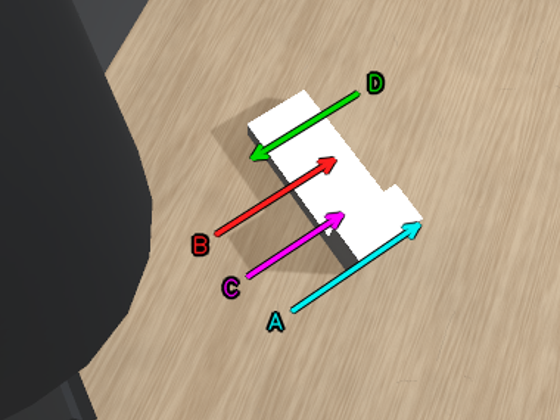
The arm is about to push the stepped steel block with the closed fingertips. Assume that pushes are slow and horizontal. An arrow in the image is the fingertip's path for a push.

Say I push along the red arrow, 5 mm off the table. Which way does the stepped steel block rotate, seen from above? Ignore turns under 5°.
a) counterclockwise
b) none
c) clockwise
c
